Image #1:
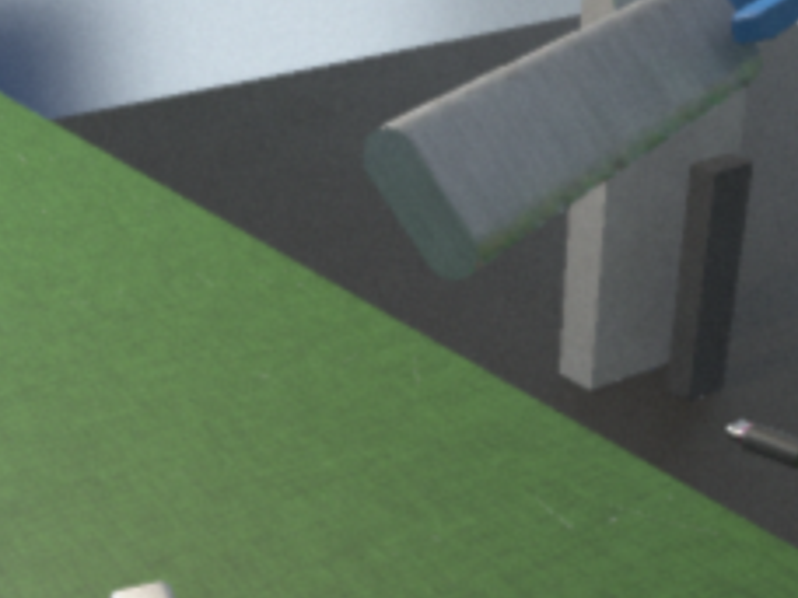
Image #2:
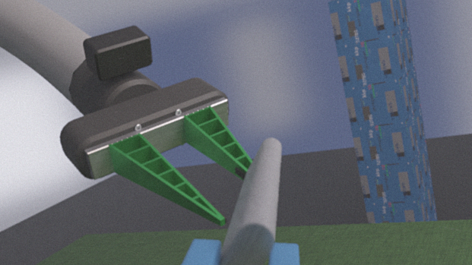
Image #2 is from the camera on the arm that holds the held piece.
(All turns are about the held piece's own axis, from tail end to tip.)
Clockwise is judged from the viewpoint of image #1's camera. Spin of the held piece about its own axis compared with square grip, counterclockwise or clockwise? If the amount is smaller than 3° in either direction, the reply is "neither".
counterclockwise
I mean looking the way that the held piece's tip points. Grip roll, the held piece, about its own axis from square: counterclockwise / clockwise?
clockwise
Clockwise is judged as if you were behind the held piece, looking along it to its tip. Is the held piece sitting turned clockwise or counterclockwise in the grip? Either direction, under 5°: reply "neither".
clockwise
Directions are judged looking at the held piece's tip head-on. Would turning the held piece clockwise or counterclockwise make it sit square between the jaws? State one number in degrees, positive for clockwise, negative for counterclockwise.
25.5
